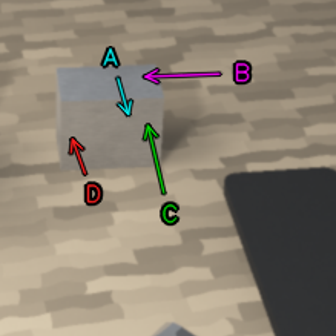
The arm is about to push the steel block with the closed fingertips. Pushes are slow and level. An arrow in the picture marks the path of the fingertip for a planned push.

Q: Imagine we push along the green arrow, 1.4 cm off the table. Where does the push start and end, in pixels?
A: From [163, 193] to [148, 125]

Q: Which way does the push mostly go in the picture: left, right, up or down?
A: up

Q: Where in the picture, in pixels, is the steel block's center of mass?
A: [108, 117]

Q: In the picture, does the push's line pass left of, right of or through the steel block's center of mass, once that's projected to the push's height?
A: Right of it

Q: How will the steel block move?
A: It slides, and turns counterclockwise by about 60° (seen from above).
